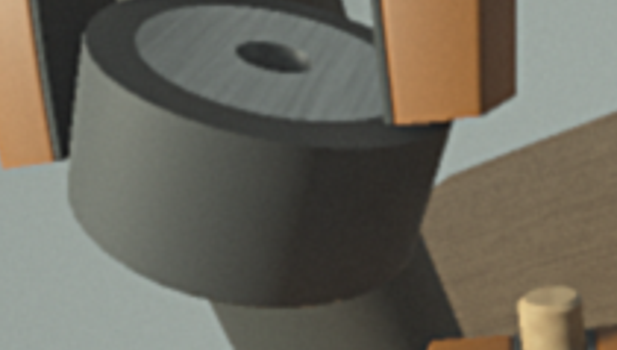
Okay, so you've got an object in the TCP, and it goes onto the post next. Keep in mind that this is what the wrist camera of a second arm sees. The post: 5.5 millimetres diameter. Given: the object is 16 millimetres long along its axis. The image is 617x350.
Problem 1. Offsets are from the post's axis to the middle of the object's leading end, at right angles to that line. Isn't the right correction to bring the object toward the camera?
Yes

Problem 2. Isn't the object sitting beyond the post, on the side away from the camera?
Yes

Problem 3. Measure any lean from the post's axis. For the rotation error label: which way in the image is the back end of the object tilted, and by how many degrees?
Right, 21°

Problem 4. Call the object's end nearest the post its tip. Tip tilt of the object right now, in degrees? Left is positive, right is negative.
+21°

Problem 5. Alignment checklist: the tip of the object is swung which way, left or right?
left

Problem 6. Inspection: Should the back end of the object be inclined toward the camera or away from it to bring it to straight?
The back end should be inclined 15° away from the camera.

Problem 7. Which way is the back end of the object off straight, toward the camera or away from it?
Toward the camera, by 15°.

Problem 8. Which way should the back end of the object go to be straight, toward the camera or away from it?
Away from the camera, by 15°.

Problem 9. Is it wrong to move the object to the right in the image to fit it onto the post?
No

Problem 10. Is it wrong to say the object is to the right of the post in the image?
Yes
